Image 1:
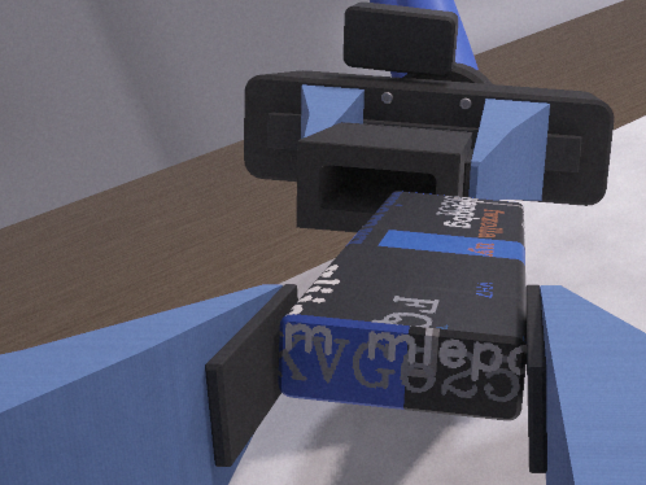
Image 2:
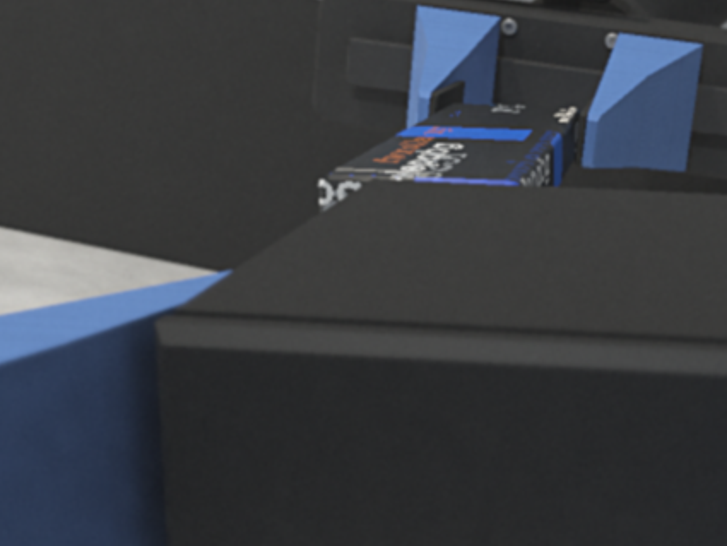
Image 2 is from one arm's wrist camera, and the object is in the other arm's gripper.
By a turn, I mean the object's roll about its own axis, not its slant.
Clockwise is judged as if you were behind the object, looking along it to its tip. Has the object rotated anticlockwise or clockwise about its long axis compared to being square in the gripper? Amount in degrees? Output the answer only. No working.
Clockwise, 6°

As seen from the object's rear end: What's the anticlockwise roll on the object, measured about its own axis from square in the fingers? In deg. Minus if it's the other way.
-6

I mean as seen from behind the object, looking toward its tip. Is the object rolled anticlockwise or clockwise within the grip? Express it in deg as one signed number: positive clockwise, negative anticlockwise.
6

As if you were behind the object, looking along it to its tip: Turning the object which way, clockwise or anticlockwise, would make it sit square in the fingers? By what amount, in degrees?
Anticlockwise, 6°
